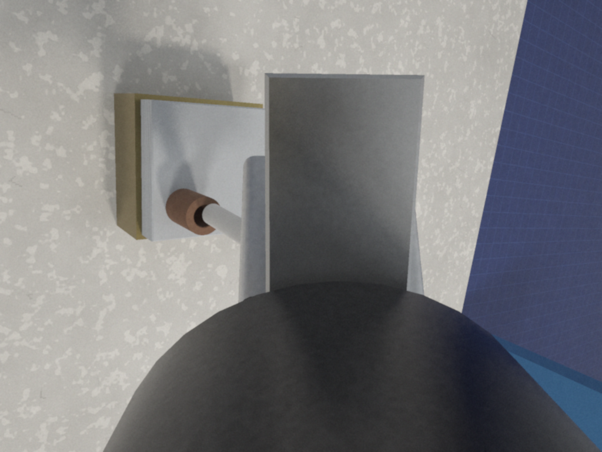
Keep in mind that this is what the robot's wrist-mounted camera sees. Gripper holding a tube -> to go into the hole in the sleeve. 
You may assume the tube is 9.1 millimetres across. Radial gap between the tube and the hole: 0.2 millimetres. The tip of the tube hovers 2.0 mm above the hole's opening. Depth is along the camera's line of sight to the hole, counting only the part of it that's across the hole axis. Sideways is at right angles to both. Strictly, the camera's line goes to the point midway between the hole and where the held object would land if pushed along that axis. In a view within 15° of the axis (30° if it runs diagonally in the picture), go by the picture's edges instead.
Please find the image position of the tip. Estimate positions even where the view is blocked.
[212, 213]
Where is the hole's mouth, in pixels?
[204, 216]
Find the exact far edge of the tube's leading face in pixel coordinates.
[220, 217]
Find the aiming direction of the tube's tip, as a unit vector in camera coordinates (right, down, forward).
[-0.59, -0.29, 0.75]
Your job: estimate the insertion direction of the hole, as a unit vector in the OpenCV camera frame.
[-0.59, -0.22, 0.77]
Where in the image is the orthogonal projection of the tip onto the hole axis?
[206, 217]
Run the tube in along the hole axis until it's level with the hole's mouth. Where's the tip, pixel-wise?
[210, 213]
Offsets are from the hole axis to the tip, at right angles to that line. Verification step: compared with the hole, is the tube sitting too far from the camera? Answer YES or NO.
YES
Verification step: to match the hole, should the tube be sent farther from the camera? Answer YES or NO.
NO
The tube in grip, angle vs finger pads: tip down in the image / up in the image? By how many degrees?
6 deg up
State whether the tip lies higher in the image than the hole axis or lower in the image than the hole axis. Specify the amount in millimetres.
2.3 mm higher
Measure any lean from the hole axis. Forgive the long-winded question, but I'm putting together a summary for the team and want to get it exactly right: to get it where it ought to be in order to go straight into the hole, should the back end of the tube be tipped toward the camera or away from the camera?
Toward
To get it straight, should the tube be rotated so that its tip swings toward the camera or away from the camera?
Away from the camera
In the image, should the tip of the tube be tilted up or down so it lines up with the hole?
down
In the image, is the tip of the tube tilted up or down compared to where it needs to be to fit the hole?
up
